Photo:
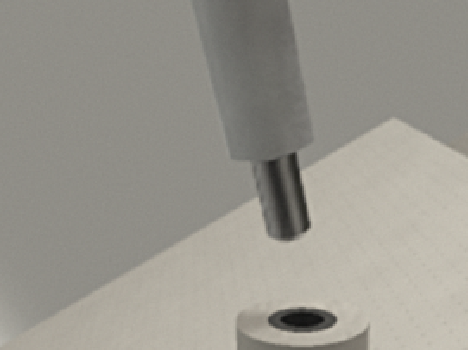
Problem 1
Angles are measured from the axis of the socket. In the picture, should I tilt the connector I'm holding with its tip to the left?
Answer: Yes

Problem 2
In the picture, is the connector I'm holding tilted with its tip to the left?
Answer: No

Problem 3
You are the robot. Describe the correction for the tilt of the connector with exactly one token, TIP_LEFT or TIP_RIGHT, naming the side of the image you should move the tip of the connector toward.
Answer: TIP_LEFT

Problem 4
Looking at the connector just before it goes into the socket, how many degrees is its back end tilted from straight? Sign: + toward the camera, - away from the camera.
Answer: +6°

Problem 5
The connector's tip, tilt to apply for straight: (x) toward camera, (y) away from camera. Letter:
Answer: x

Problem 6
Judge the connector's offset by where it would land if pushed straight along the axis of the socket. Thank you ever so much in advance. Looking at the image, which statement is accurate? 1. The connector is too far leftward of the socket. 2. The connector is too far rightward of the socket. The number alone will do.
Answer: 1

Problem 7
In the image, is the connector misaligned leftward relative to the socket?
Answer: Yes
